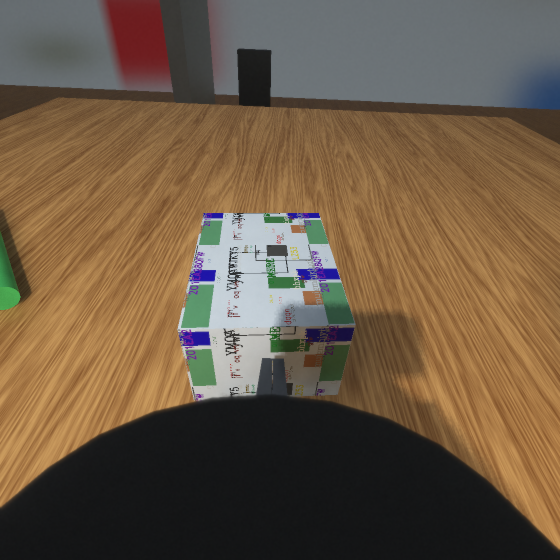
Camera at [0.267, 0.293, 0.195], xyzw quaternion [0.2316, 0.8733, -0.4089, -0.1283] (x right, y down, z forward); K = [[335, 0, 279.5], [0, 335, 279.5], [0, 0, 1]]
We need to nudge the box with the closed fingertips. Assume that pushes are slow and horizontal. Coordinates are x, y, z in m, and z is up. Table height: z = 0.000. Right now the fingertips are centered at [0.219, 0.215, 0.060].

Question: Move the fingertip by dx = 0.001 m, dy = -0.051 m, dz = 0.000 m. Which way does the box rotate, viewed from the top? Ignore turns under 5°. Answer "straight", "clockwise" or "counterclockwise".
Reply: clockwise
